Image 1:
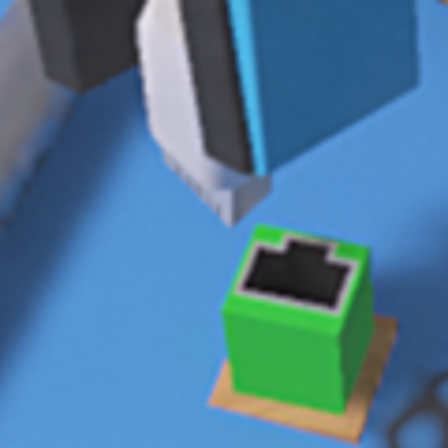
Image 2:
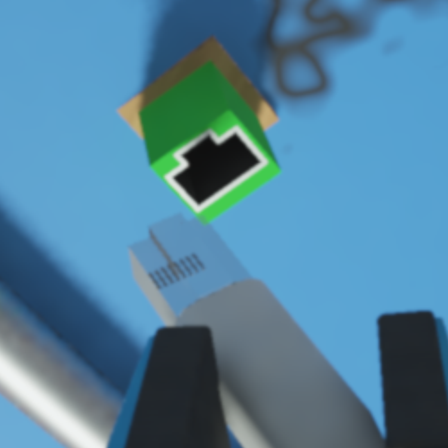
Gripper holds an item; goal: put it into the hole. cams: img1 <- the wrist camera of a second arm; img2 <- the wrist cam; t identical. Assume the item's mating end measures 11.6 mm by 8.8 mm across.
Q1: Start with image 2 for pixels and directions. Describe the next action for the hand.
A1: Swing the item's back end 17° to the left and 13° nearer to the camera, pivoting on its tip. Twist it 29° anticlockwise, as seen from its back end. Shift the item 10 mm to the right and 2 mm nearer to the camera. Then guide it straight in.
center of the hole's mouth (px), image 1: x=296, y=277
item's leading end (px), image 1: x=218, y=177
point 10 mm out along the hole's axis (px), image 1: x=291, y=225
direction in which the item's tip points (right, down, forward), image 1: [-0.06, 0.33, 0.94]
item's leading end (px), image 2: x=167, y=245
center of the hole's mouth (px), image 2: x=216, y=169
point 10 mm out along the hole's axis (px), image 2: x=228, y=205
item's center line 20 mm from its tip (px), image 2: x=238, y=342
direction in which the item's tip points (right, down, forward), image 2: [-0.53, -0.49, 0.69]
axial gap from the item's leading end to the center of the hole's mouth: 13 mm
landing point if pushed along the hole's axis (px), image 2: x=156, y=195
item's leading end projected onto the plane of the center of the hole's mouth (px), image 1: x=227, y=247
